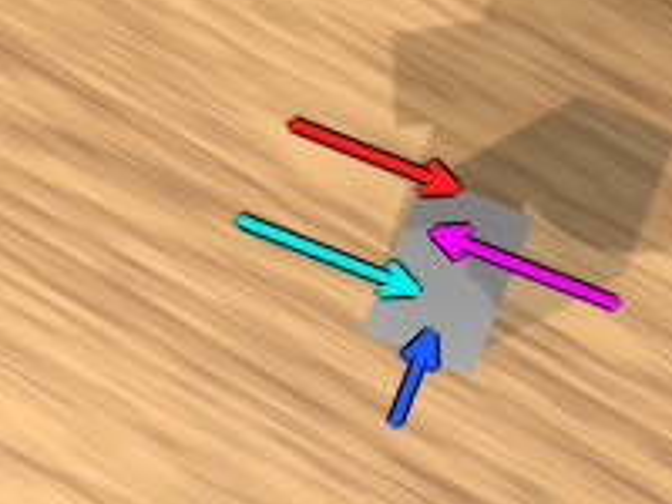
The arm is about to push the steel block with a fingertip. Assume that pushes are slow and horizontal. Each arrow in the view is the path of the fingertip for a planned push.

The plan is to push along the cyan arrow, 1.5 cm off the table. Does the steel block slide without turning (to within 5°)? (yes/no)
no
